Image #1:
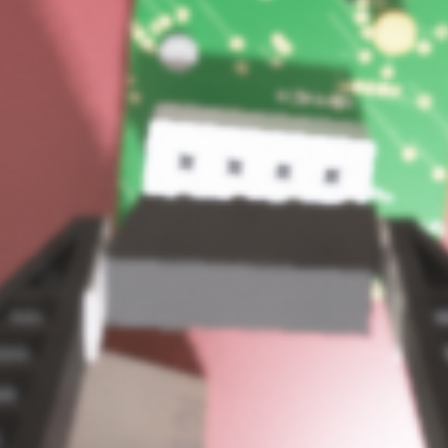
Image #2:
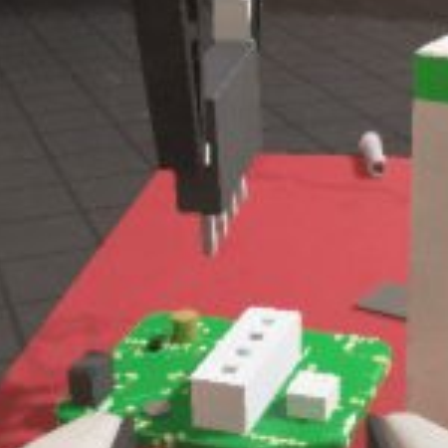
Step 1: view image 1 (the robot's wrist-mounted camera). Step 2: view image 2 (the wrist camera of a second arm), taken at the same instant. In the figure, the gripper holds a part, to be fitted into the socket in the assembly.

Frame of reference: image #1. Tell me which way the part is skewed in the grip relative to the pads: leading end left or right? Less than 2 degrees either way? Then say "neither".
Right
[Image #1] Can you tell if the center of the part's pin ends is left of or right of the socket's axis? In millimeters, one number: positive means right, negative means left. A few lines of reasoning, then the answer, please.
Leading end at (266, 199), socket at (258, 168)
Gap along the axis ≈ 26.9 mm
Pushed straight in, it lands at (264, 144)
Its miss has a component of 6.3 px right
Scale that way ≈ 6.12 px/mm
Offset = 6.3 / 6.12 = 1.0 mm
Answer: 1.0
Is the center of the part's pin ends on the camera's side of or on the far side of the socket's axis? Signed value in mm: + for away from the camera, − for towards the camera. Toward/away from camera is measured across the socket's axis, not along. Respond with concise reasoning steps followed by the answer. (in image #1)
Image #1: leading end at (266, 199), socket at (258, 168)
Image #2: leading end at (225, 224), socket at (247, 343)
Let g be the gap along the axis, d the offset away from image #1's camera, and s the offset to the right in image #1
s ≈ 1.0 mm
In image #1 it looks 4.5 mm out along the axis: 0.32 g + 0.95 d - 0.01 s = 4.5
In image #2 it looks 24.9 mm out along the axis: 0.89 g - 0.1 d + 0.44 s = 24.9
Solving: g = 27.0 mm, d = -4.3 mm
Answer: -4.3
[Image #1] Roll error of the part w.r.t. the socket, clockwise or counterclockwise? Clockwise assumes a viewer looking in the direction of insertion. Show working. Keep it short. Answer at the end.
Across its leading end, its midline runs from (176, 196) to (357, 203)
Matched to the socket, that would run from (177, 187) to (357, 212)
So it's rolled about 6° counterclockwise
Answer: Counterclockwise
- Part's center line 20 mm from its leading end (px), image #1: (250, 252)
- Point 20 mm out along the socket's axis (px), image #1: (260, 211)
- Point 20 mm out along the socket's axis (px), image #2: (244, 257)
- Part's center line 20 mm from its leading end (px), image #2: (219, 136)
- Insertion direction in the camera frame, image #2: [0.03, 0.91, 0.40]
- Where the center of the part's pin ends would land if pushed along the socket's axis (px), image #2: (229, 340)
